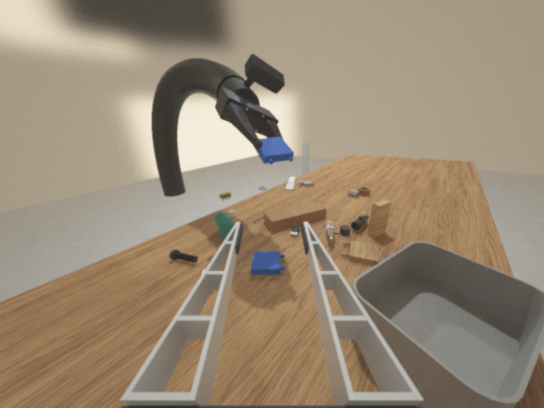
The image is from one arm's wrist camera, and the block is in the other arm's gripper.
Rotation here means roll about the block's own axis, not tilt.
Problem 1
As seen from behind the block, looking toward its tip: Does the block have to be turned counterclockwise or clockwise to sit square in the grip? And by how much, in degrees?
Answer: 24° counterclockwise
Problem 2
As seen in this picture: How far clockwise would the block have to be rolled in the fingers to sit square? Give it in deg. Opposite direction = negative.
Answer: 24
